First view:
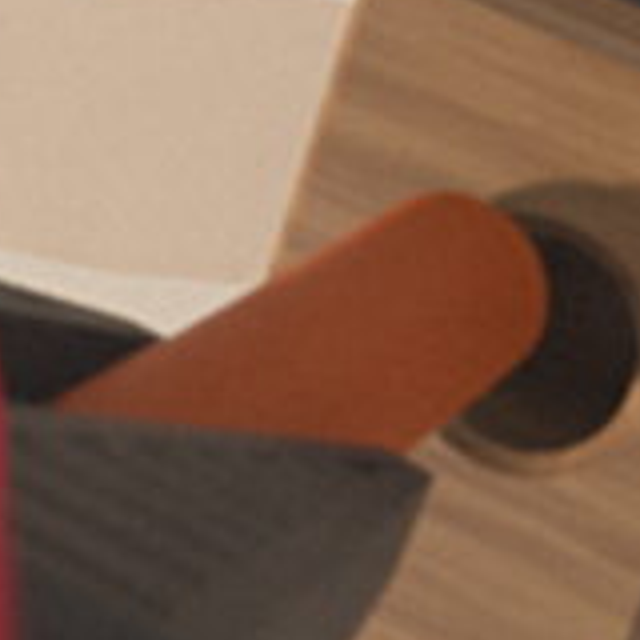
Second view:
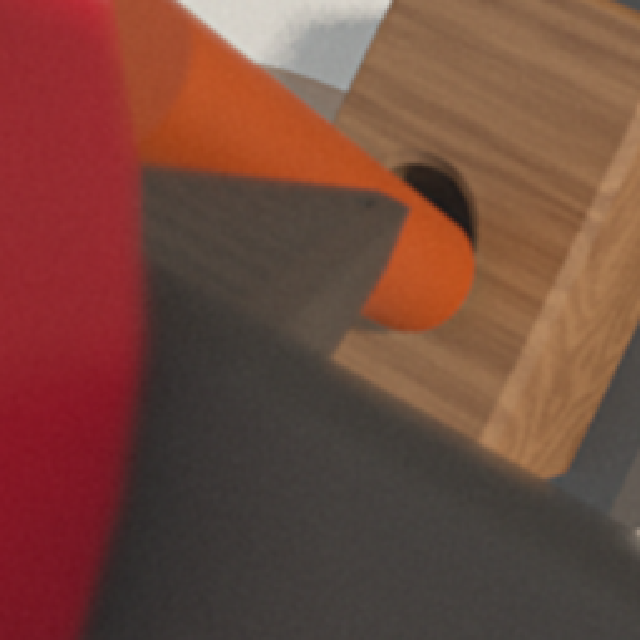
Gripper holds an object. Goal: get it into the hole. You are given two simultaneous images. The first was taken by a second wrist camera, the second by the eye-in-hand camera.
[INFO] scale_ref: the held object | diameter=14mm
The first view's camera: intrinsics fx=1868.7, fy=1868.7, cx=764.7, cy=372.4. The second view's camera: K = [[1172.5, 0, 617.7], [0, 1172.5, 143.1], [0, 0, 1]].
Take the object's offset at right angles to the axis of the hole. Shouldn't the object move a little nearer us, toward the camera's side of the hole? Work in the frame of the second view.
No

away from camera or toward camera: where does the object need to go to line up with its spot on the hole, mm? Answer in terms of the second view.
away from camera, 4 mm

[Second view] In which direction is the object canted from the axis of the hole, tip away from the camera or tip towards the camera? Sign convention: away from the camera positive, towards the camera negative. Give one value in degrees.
+3

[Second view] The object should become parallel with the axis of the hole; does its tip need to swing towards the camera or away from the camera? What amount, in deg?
3 degrees towards
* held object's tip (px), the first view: (457, 285)
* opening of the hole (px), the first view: (524, 347)
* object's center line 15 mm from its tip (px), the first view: (351, 358)
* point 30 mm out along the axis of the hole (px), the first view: (330, 421)
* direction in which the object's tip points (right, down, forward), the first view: [0.31, -0.36, 0.88]
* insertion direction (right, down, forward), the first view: [0.25, -0.15, 0.96]
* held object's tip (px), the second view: (416, 272)
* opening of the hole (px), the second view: (403, 230)
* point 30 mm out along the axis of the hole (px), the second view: (245, 203)
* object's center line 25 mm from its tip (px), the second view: (313, 205)
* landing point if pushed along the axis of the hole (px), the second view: (428, 273)
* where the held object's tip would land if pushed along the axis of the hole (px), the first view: (473, 281)

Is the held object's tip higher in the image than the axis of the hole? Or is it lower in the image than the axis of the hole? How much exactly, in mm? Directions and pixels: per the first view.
6 mm higher

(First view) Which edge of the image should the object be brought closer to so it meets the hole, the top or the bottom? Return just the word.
bottom

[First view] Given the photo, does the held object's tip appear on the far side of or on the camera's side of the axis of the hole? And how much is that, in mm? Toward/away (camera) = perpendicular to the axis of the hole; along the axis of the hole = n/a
2 mm to the far side

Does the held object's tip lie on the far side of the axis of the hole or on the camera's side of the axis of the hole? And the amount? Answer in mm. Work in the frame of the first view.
2 mm to the far side
